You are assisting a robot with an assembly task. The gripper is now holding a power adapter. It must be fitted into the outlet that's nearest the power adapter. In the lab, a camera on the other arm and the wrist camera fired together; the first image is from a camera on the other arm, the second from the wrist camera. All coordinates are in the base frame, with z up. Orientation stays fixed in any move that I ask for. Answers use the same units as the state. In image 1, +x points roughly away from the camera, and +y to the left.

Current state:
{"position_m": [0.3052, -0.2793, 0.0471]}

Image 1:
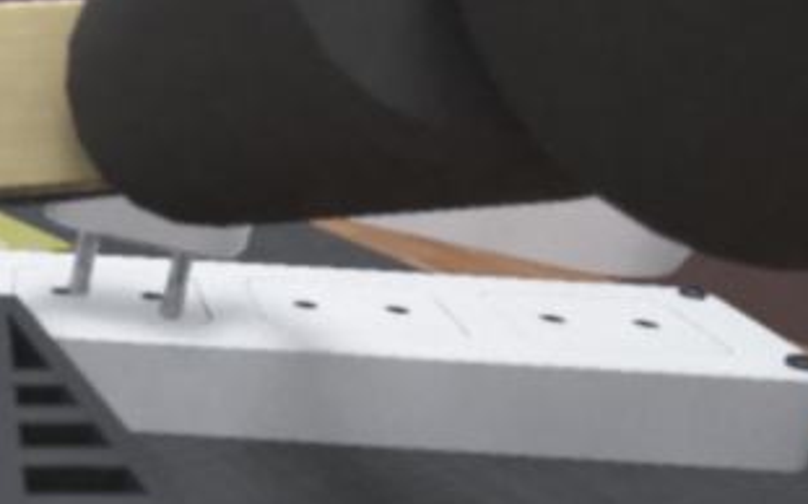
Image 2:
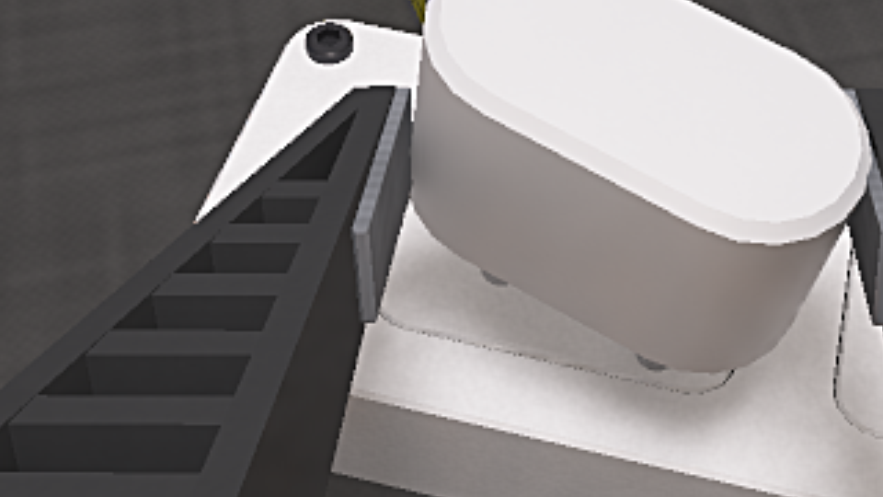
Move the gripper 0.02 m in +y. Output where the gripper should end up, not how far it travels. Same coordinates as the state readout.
[0.3052, -0.2593, 0.0471]
